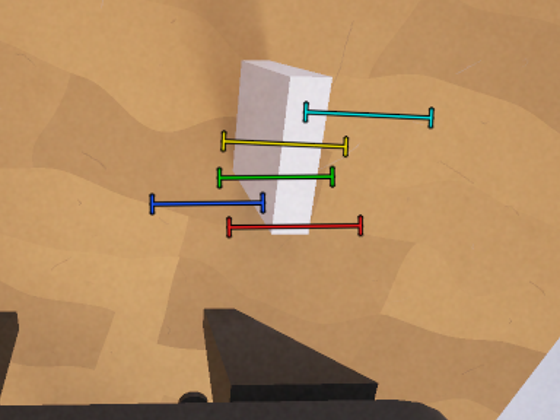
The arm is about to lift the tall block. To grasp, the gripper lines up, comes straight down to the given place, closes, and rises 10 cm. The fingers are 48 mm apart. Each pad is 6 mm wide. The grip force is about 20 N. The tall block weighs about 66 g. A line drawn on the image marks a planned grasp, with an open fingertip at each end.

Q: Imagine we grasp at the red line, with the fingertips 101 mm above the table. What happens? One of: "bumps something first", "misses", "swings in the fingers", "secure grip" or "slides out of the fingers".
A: misses
